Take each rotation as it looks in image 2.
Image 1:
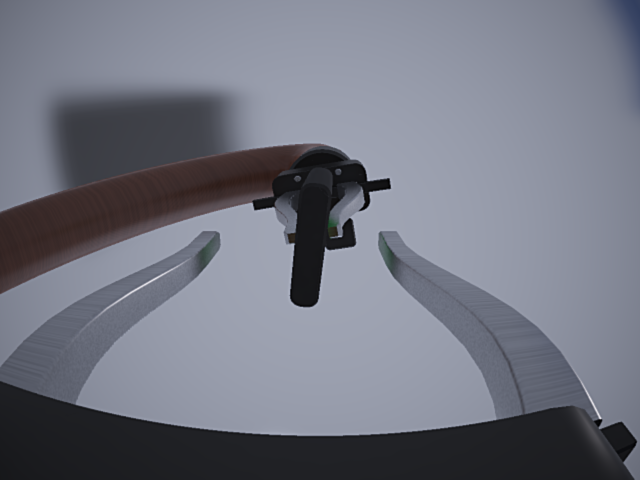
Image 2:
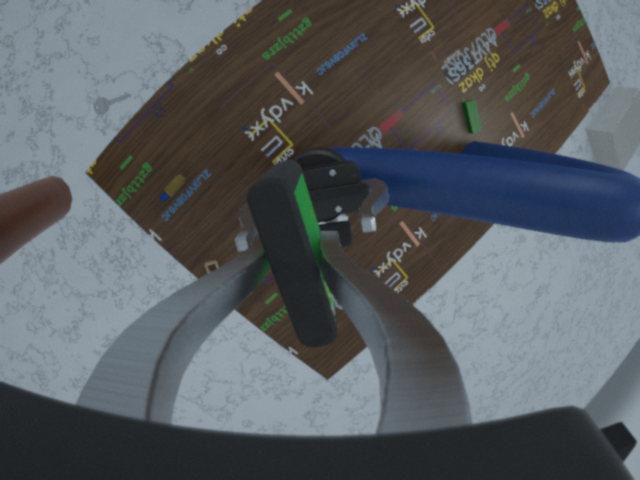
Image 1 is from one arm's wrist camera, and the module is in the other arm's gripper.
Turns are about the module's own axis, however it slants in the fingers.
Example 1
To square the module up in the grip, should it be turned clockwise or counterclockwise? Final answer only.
Clockwise
